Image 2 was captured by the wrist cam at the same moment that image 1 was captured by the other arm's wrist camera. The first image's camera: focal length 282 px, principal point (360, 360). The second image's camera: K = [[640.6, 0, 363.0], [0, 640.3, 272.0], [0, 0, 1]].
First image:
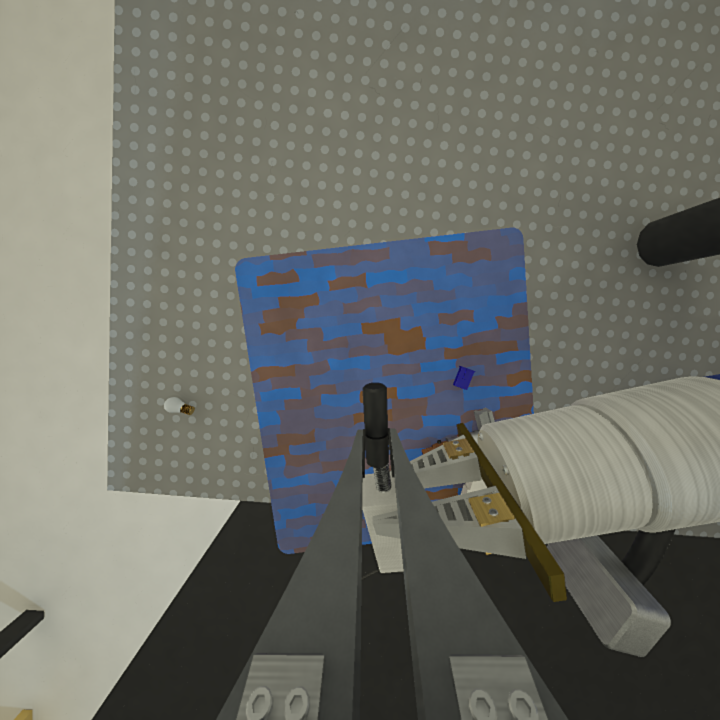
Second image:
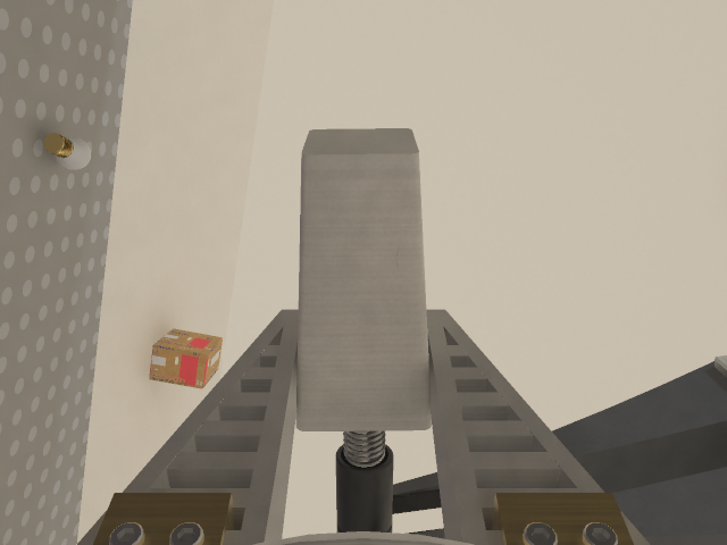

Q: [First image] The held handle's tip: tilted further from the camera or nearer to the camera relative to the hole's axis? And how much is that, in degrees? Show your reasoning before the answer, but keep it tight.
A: Tip at (380, 462)
50 mm back along its center line: (390, 528)
If it were straight, that would be at (383, 529)
The difference has a component of 0.8 px further from the camera
At about 1.29 px/mm, that's 0.8 / 1.29 = 0.6 mm
Its tail end leans asin(0.6 / 50) = 1° that way, so its tip points nearer to the camera
So: nearer, 1 deg

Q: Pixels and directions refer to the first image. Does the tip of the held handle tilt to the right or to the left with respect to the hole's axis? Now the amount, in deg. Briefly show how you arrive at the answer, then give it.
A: Tip at (380, 462)
50 mm back along its center line: (390, 528)
If it were straight, that would be at (383, 529)
The difference has a component of 7.2 px to the right
At about 1.54 px/mm, that's 7.2 / 1.54 = 4.7 mm
Its tail end leans asin(4.7 / 50) = 5° that way, so its tip points to the left
So: left, 5 deg
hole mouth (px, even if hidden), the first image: (377, 461)
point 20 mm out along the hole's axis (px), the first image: (378, 489)
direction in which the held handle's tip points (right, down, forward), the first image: [-0.15, -0.95, -0.26]
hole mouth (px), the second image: (364, 453)
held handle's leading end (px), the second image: (364, 453)
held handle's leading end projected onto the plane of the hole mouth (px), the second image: (364, 457)
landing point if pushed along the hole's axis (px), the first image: (380, 461)
